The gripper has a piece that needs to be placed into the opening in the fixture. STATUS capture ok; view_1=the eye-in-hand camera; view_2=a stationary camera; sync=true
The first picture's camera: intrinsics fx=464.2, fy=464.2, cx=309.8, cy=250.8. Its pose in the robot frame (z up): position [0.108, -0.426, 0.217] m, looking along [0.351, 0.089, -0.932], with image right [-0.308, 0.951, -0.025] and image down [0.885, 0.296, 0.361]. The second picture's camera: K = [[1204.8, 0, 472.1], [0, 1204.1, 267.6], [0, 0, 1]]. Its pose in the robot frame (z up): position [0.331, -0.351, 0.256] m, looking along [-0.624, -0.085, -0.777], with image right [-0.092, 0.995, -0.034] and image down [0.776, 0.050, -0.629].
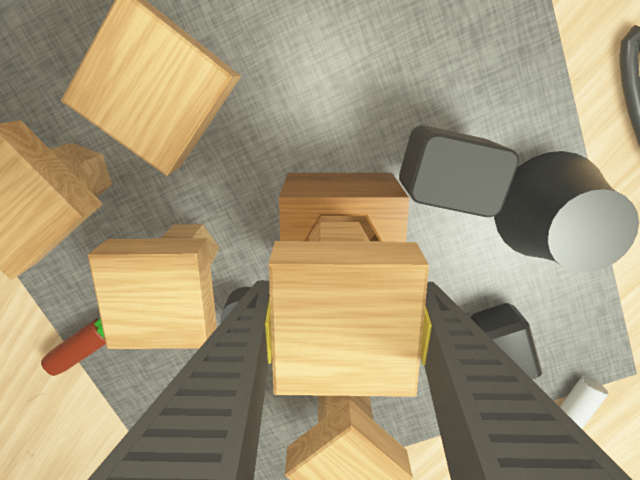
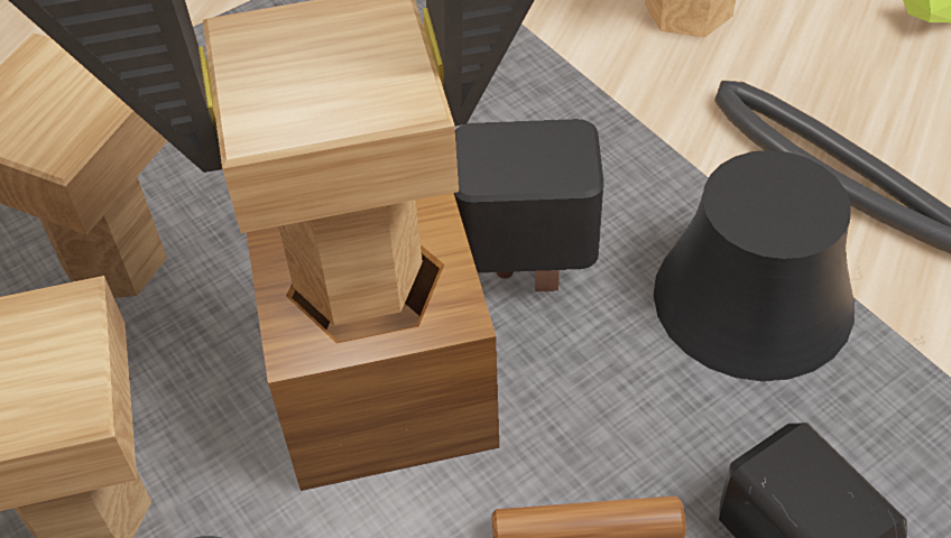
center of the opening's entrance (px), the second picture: [365, 280]
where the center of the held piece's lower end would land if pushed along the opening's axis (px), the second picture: [359, 279]
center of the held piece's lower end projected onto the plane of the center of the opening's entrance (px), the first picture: [339, 251]
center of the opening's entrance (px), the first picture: [342, 252]
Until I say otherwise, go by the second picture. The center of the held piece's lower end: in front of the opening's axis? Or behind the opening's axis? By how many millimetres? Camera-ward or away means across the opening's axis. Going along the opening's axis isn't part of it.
0 mm
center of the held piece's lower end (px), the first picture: [339, 252]
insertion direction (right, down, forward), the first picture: [0.03, -0.36, 0.93]
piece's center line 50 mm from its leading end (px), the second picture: [329, 109]
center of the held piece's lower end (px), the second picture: [358, 274]
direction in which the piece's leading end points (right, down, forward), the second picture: [0.03, 0.63, 0.78]
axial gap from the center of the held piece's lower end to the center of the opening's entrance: 2 mm
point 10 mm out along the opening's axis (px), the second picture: [360, 251]
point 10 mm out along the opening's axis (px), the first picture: [343, 262]
